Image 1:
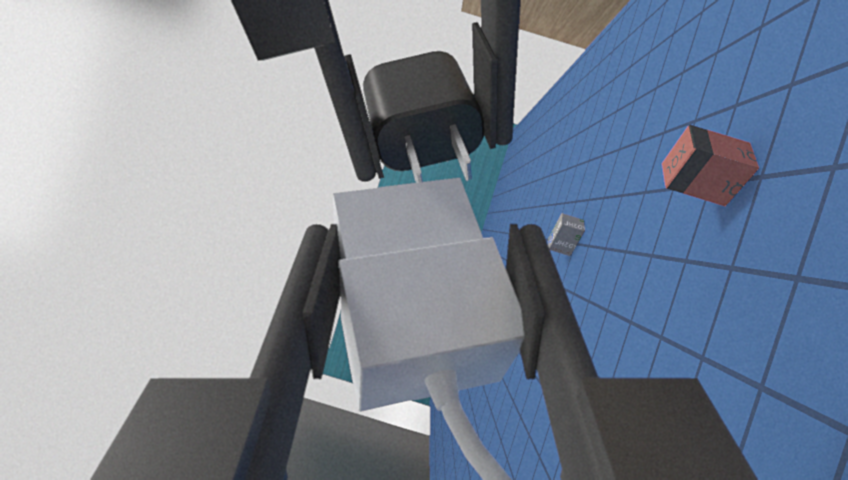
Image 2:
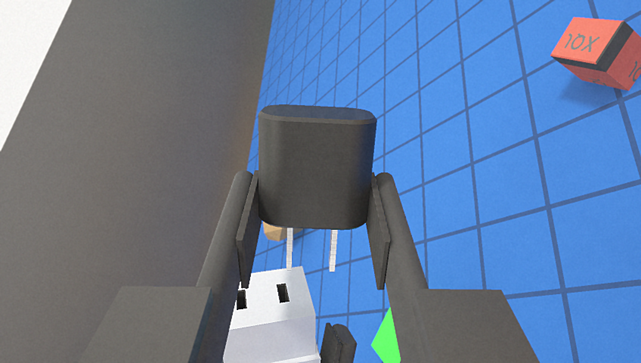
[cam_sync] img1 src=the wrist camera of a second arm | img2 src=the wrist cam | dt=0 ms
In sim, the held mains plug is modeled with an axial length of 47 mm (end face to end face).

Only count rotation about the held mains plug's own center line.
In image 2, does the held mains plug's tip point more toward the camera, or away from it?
away
